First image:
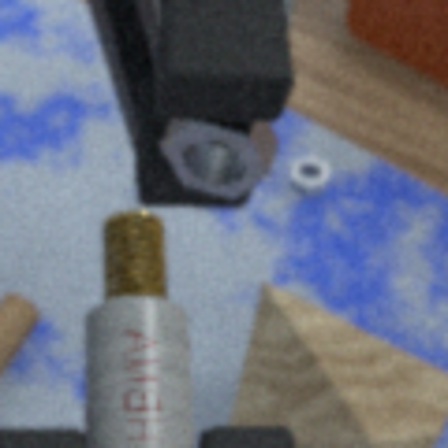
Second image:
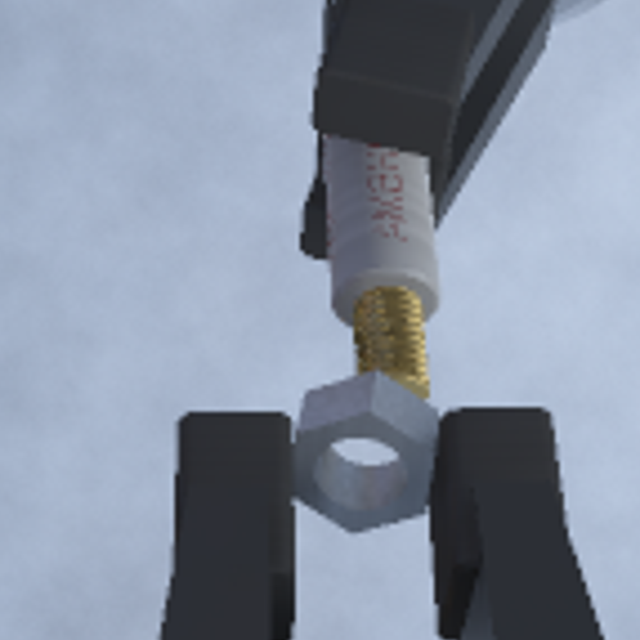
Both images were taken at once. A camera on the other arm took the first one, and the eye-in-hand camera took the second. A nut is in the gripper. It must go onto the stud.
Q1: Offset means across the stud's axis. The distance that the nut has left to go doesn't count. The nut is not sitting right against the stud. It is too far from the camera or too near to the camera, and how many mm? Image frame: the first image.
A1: Too far from the camera, by 6 mm.
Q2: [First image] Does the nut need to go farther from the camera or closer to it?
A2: Closer to the camera, by 6 mm.
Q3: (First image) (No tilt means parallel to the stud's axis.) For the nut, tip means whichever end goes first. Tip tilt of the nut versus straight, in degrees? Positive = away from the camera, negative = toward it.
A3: -13°
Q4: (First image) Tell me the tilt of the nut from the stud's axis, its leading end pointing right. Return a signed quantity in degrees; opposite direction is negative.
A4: -18
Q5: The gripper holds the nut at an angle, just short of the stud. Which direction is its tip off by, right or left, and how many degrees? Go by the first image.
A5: Left, 18 degrees
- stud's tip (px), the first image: (133, 223)
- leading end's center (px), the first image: (214, 163)
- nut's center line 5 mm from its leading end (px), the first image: (223, 136)
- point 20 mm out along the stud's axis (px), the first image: (128, 88)
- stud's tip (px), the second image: (393, 397)
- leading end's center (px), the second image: (368, 430)
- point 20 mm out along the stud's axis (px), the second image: (405, 564)
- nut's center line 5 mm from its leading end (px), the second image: (363, 462)
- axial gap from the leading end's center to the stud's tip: 11 mm
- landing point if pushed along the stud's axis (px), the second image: (362, 334)
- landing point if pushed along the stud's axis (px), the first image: (219, 239)
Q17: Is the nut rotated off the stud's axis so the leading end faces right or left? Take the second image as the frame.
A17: right
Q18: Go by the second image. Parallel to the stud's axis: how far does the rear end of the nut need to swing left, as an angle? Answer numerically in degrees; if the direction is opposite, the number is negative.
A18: -7
